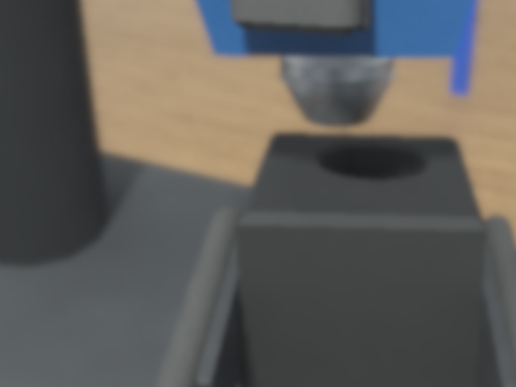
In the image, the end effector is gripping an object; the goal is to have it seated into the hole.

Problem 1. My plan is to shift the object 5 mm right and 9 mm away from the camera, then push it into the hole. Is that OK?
No. Swing the object's tail end 3° away from the camera, pivoting on its leading end. Then make that move, and slide it straight in.
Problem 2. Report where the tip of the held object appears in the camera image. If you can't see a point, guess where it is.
(338, 115)
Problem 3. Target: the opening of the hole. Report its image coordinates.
(373, 158)
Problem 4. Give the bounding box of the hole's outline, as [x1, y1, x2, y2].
[319, 141, 427, 177]
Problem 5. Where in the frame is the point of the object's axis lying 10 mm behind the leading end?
(337, 42)
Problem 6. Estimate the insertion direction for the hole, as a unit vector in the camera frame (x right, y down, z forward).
[-0.03, 0.96, 0.28]
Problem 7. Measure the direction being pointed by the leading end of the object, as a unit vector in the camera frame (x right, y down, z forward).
[-0.01, 0.94, 0.33]
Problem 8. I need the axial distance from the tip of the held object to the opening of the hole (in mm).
9
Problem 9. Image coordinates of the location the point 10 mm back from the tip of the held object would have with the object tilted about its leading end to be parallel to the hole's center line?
(339, 41)
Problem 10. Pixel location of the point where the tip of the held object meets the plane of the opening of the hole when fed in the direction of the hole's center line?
(336, 180)
